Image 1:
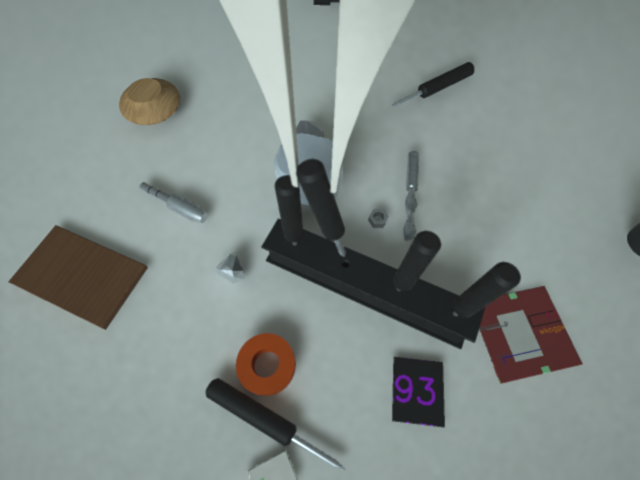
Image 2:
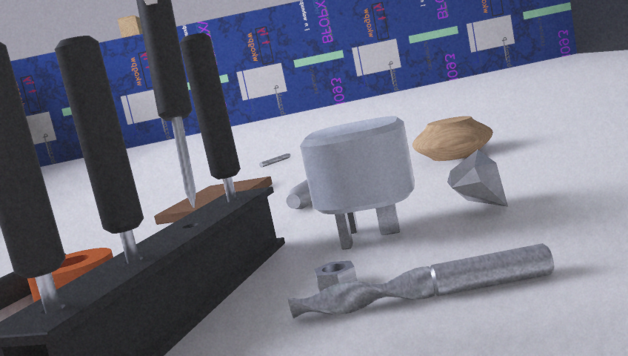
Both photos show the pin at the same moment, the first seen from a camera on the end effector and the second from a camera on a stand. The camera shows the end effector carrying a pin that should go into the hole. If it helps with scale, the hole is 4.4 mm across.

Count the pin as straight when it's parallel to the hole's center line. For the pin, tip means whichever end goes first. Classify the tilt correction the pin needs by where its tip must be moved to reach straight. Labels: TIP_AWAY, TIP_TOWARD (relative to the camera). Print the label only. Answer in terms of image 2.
TIP_AWAY

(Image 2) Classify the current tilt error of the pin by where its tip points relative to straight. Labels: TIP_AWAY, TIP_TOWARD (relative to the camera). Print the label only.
TIP_TOWARD

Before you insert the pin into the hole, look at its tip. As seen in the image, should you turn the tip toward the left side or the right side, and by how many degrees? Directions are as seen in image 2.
The right side, 2.8 degrees

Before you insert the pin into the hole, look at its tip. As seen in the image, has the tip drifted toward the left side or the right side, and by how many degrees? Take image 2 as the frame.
The left side, 2.8 degrees
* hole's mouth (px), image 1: [345, 264]
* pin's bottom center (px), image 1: [344, 256]
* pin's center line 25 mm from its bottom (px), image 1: [337, 239]
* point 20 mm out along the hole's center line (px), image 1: [347, 251]
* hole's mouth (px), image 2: [190, 225]
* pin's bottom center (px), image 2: [193, 207]
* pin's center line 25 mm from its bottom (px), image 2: [180, 140]
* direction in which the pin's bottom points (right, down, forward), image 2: [0.20, 0.98, -0.06]
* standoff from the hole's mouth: 0.60 cm
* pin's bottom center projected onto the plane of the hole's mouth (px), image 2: [197, 223]
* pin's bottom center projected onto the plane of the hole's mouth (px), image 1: [343, 260]
